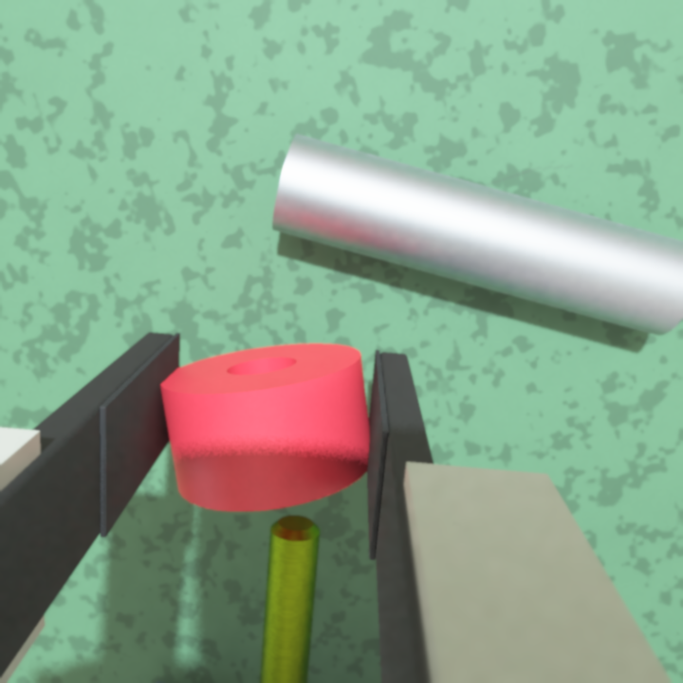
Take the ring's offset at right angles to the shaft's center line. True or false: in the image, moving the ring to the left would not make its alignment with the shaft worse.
False
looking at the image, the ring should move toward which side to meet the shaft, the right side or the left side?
the right side
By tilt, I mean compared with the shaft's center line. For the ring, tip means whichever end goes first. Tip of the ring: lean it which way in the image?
Left
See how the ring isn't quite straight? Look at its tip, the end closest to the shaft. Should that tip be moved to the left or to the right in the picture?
Left
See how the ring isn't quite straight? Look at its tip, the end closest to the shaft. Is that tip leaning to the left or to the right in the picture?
Right
